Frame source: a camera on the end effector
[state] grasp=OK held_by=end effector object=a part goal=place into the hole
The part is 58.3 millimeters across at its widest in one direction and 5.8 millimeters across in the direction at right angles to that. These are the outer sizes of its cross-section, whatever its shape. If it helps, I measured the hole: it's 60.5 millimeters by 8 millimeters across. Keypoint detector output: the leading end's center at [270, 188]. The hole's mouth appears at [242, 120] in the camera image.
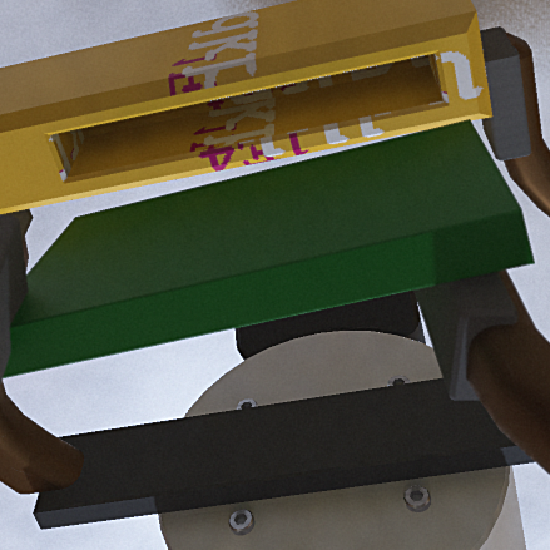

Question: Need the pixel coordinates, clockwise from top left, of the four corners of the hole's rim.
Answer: [49, 136], [435, 54], [444, 102], [66, 179]
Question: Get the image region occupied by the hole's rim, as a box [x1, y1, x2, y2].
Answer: [49, 54, 444, 179]
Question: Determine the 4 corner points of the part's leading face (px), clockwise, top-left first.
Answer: [75, 216], [469, 118], [479, 158], [87, 252]
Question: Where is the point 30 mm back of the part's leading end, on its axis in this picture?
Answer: [247, 276]
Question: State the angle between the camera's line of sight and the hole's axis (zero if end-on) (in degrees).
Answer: 27 degrees
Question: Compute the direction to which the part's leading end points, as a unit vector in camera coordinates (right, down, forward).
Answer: [0.12, -0.22, 0.97]
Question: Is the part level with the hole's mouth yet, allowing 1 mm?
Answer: no
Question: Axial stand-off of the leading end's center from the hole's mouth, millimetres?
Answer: 12.5 mm
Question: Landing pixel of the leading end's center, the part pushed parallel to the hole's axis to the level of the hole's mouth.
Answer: [271, 146]
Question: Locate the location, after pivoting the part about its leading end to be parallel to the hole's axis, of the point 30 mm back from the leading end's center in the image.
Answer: [265, 329]
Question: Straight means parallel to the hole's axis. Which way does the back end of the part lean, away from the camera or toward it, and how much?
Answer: Toward the camera, 12 degrees.
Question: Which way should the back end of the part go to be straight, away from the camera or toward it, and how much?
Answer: Away from the camera, 12 degrees.
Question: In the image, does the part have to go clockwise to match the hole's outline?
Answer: Yes.
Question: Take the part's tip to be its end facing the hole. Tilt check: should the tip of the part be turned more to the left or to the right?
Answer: left
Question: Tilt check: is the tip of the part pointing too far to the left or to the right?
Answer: right
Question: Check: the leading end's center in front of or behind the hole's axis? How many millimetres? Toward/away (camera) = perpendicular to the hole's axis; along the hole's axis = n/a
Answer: behind, 4.2 mm
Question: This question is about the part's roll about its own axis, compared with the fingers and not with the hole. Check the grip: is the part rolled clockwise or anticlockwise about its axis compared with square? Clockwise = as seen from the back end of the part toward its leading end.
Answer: anticlockwise
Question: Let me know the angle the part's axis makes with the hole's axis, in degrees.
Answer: 13 degrees
